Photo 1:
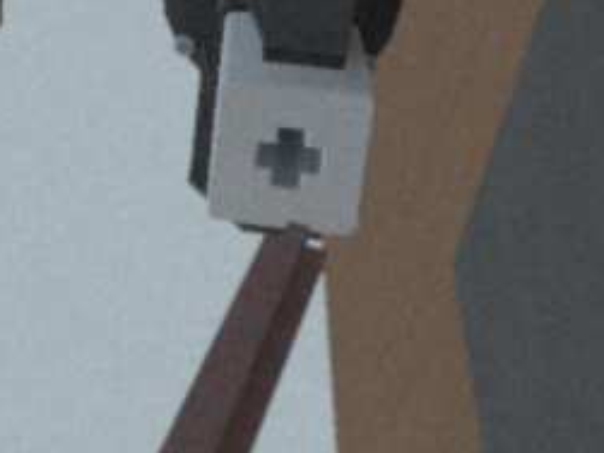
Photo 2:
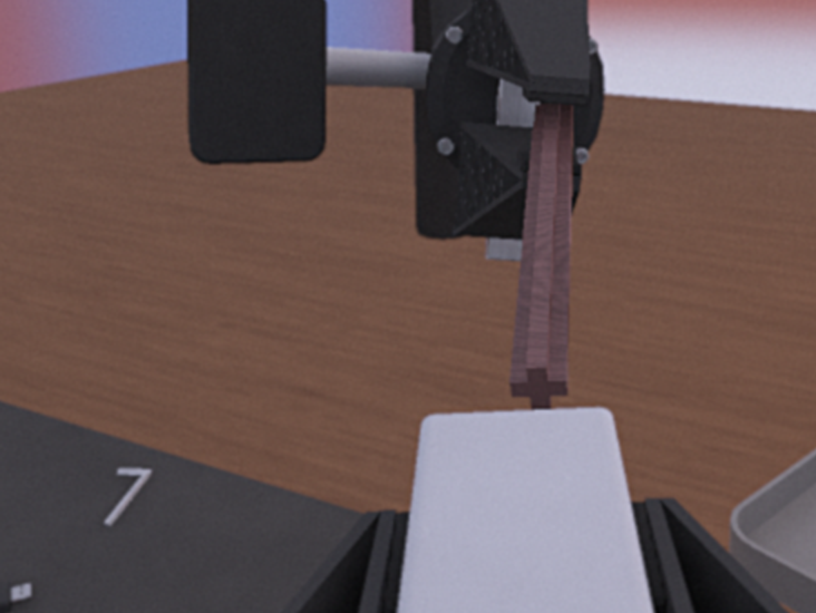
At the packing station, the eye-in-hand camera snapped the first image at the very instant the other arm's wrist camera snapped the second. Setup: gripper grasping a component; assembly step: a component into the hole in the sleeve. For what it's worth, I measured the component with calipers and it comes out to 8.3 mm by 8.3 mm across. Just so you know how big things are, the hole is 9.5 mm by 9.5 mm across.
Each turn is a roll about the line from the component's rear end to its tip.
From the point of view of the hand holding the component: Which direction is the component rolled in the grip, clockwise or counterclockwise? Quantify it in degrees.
Clockwise, 9.3°

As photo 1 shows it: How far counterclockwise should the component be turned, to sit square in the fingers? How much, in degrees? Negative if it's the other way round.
+9.3

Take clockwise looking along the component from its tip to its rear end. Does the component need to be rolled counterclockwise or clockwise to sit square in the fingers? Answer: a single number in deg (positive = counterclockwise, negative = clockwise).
-9.3

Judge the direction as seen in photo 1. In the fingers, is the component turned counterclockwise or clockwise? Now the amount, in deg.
Clockwise, 9.3°
